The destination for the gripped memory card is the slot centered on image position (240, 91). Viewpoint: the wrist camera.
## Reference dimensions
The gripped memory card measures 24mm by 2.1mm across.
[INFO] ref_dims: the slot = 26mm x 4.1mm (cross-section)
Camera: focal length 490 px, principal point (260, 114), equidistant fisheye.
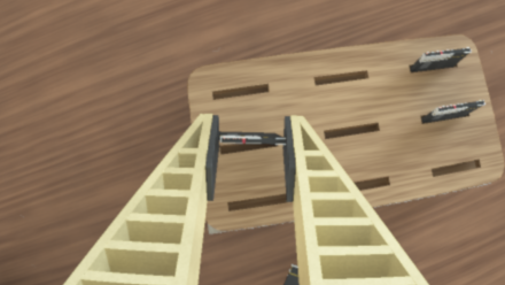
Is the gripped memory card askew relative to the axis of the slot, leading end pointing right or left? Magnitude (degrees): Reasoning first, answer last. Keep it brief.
Leading end at (246, 134)
30 mm back along its center line: (253, 140)
If it were straight, that would be at (246, 118)
The difference has a component of 6.9 px right
At about 2.74 px/mm, that's 6.9 / 2.74 = 2.5 mm
Its back end leans asin(2.5 / 30) = 5° that way, so its leading end points left
Answer: Left, 5°
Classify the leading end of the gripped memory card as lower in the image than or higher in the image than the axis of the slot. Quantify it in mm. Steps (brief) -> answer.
Leading end at (246, 134), slot at (240, 91)
Gap along the axis ≈ 9.5 mm
Pushed straight in, it lands at (246, 138)
Its miss has a component of 46.9 px down in the image
Scale that way ≈ 2.17 px/mm
Offset = 46.9 / 2.17 = 21.6 mm
Answer: Lower, 21.6 mm
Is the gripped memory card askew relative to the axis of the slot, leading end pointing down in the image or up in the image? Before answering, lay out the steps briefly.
Leading end at (246, 134)
30 mm back along its center line: (253, 140)
If it were straight, that would be at (246, 118)
The difference has a component of 21.0 px down in the image
At about 2.69 px/mm, that's 21.0 / 2.69 = 7.8 mm
Its back end leans asin(7.8 / 30) = 15° that way, so its leading end points up in the image
Answer: Up
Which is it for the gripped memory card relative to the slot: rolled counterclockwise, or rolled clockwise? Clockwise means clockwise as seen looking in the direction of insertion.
Clockwise
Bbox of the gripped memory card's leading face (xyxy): [218, 131, 274, 137]
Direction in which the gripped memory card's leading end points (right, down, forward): [-0.10, -0.03, 0.99]
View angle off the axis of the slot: 16°
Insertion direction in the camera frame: [-0.02, 0.23, 0.97]
